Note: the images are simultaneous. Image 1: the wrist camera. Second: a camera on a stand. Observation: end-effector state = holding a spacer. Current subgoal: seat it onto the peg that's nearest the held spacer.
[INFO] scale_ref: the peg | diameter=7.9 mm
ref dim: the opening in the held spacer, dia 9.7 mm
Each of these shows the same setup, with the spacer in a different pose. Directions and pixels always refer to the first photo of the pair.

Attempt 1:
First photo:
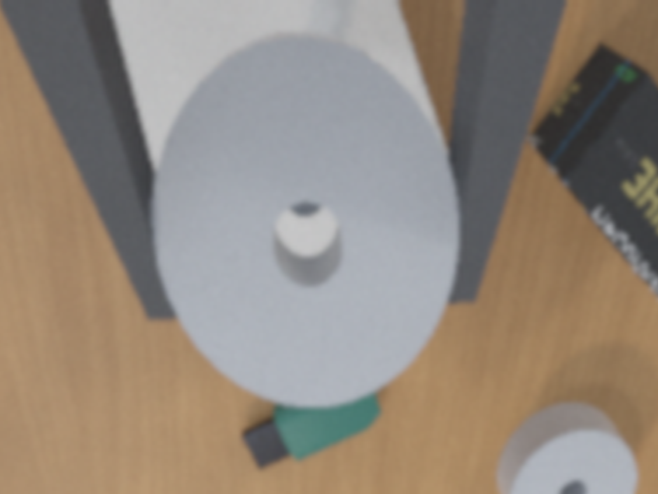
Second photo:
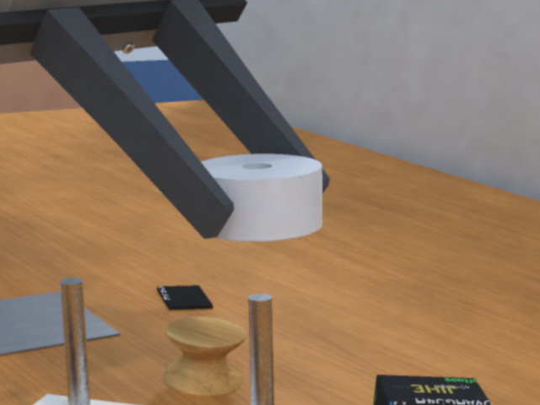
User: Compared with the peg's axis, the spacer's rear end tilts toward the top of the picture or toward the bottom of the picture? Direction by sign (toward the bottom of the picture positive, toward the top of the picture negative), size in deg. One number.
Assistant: 0
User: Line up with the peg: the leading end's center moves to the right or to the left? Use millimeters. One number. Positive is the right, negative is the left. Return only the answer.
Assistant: 0.0

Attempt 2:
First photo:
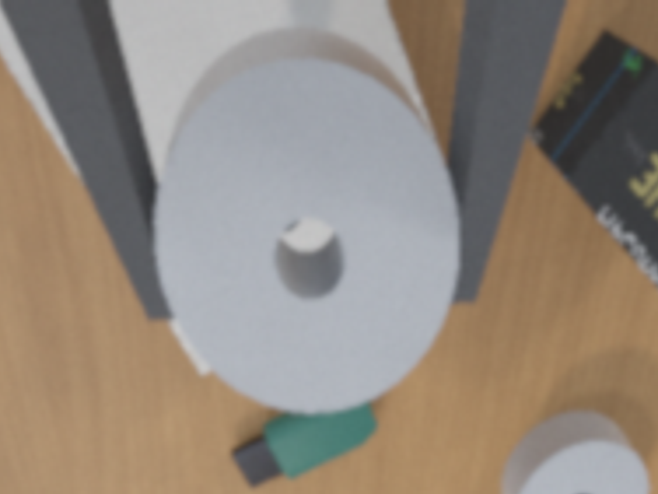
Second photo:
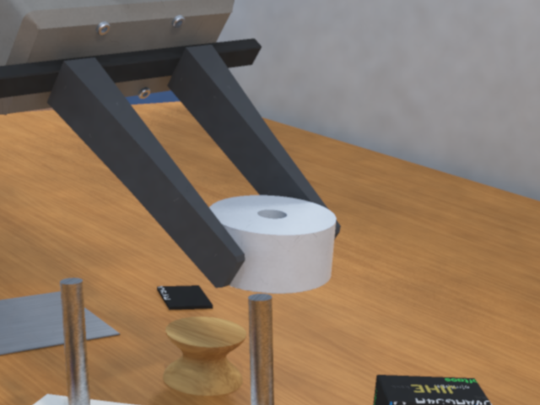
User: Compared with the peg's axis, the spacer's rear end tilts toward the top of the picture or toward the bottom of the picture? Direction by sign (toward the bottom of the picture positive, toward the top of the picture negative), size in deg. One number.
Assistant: 6
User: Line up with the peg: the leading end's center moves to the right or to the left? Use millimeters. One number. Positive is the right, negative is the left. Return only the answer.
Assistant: -3.9

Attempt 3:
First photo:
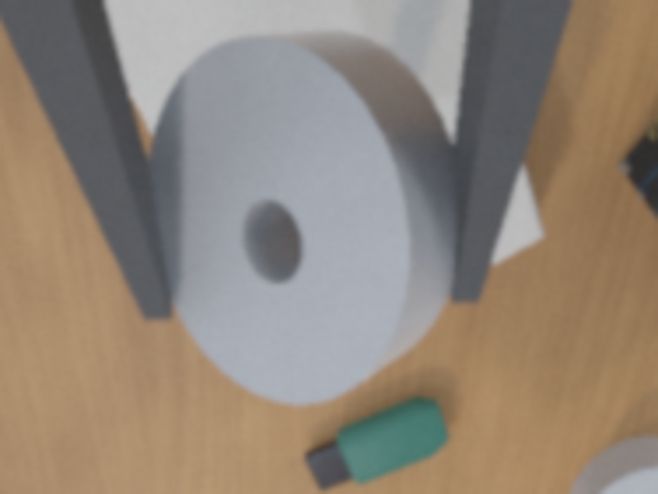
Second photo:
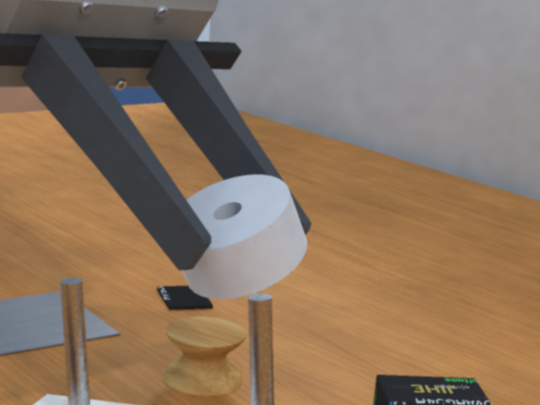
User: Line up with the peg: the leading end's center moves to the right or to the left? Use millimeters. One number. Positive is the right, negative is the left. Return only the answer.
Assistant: 3.0

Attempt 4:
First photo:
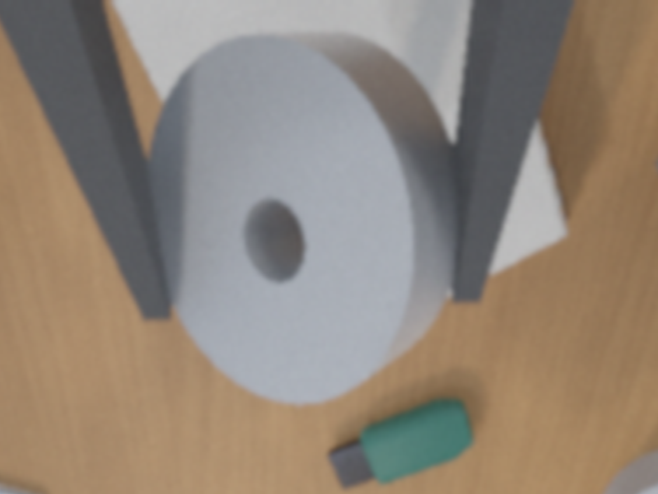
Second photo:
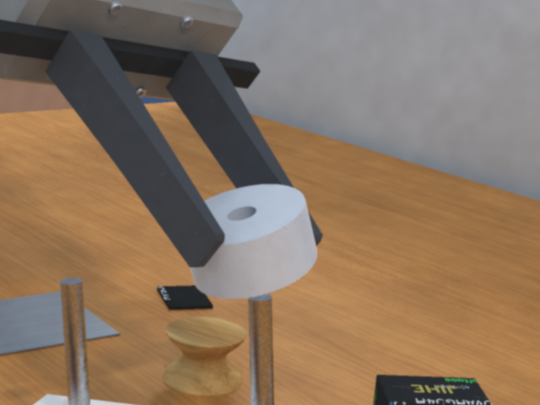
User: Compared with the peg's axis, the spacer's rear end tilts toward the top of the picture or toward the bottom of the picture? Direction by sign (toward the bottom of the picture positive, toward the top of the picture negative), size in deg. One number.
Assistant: 0
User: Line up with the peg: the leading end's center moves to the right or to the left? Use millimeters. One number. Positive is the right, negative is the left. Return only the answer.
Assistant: 0.7

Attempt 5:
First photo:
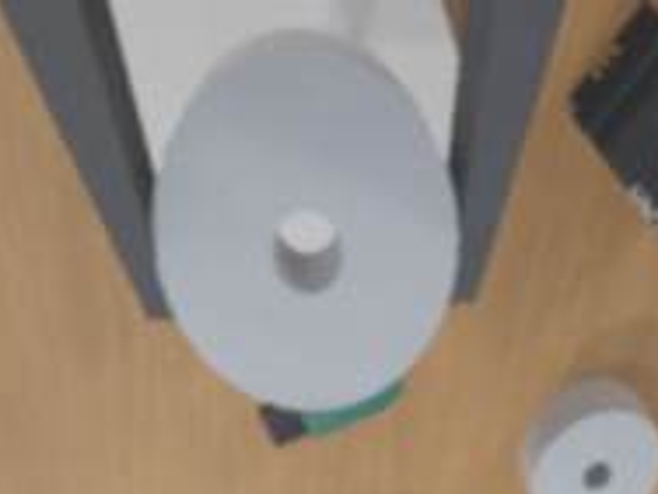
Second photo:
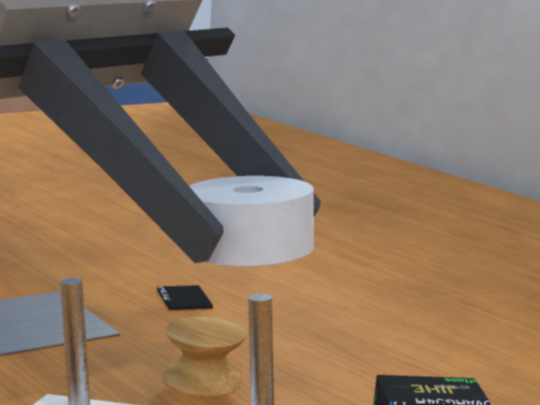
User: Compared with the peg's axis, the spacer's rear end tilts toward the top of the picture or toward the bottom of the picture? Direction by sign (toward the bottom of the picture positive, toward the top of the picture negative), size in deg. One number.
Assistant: 0
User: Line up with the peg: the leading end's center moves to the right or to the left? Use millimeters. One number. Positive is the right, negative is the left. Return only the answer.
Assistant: 4.3

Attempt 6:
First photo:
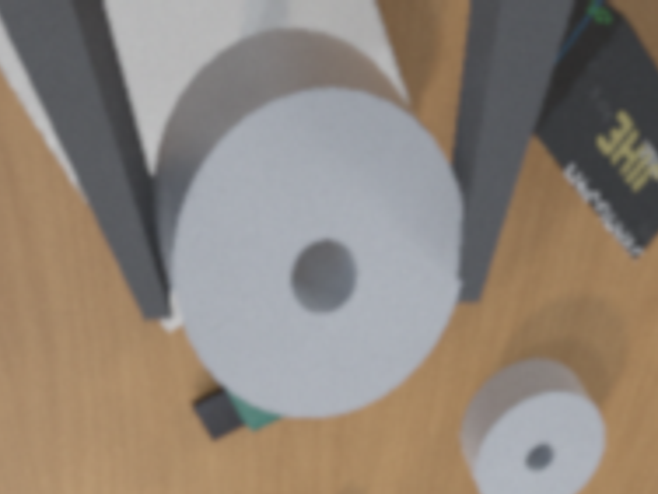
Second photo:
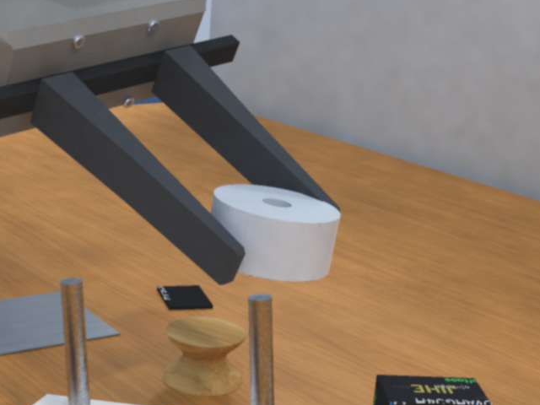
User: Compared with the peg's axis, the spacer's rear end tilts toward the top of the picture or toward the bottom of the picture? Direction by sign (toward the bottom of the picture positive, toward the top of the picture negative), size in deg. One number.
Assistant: 9
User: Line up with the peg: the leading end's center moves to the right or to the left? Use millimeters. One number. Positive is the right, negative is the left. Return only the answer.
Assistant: -2.3
